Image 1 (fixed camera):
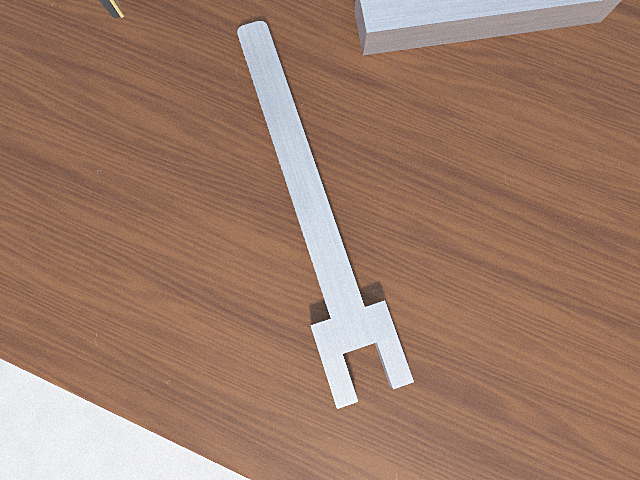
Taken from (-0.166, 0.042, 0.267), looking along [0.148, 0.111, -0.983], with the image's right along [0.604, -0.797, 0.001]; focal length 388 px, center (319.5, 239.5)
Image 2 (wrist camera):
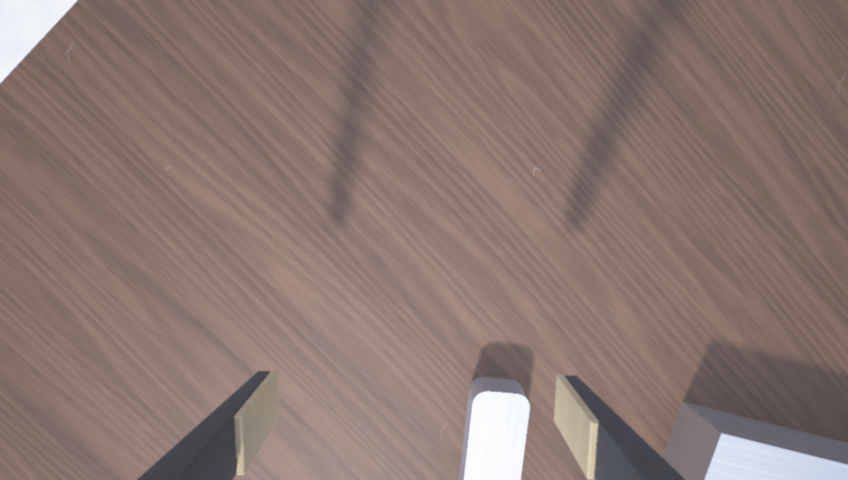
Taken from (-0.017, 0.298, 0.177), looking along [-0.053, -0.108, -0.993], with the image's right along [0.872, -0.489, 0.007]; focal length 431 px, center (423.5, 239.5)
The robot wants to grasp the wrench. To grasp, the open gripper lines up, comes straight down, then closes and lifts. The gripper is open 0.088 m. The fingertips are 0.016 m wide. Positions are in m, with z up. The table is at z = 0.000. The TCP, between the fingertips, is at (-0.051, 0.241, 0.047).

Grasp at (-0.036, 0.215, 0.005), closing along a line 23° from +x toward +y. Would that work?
No.
